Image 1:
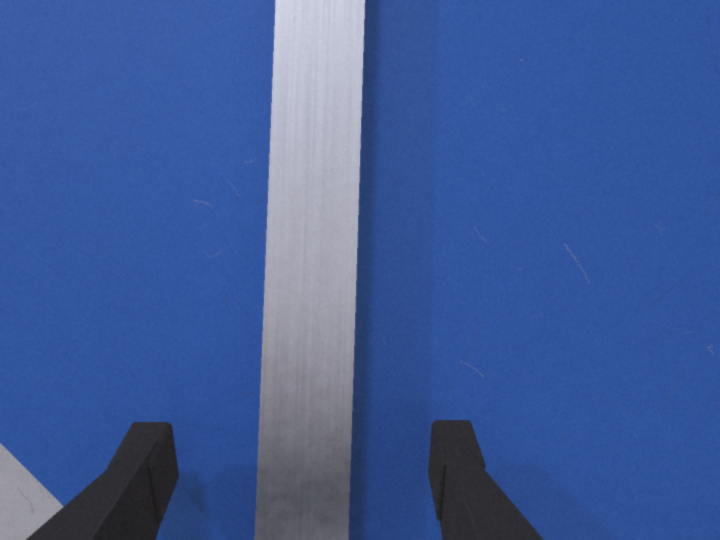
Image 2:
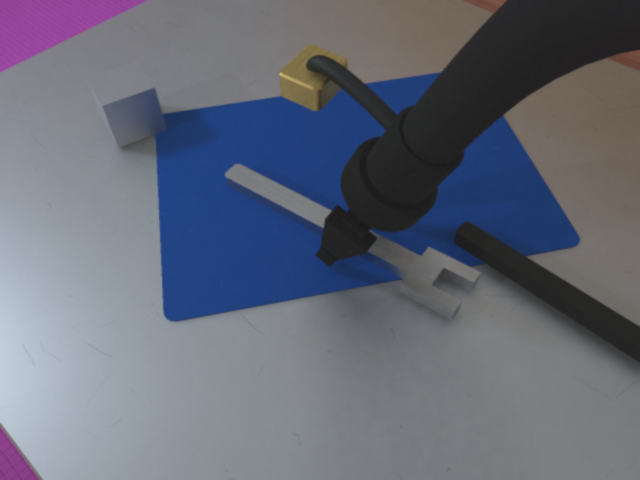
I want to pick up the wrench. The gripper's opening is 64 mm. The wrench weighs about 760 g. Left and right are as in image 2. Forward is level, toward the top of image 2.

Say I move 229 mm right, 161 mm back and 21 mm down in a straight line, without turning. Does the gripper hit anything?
Yes
